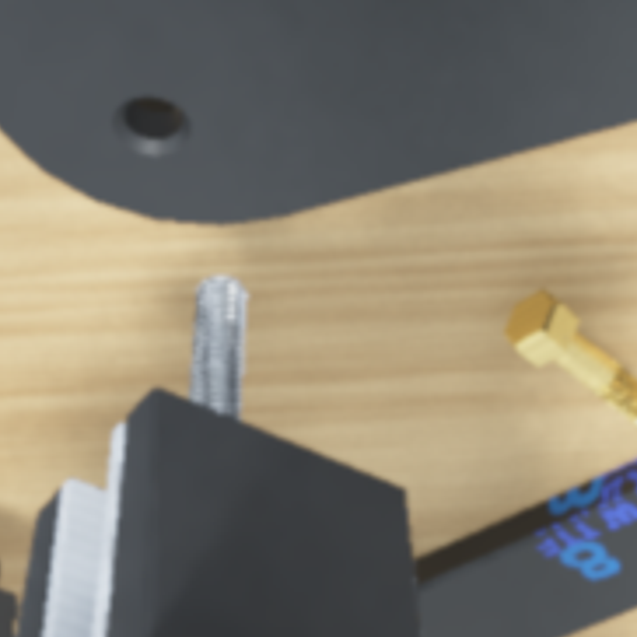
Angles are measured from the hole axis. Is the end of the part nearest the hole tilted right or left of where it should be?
left
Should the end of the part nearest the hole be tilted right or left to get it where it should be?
right
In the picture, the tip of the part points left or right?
left
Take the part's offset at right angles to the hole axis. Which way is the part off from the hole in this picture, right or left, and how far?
Right, 7.3 mm
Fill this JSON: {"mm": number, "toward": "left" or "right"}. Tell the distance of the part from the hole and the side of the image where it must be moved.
{"mm": 7.3, "toward": "left"}
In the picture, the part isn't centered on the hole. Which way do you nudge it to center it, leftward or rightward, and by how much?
Leftward, 7.3 mm
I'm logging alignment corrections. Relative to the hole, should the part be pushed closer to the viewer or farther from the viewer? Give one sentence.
It should be pushed closer to the viewer.
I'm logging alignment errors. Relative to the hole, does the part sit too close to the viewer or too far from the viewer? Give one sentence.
It sits too far from the viewer.
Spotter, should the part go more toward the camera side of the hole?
Yes
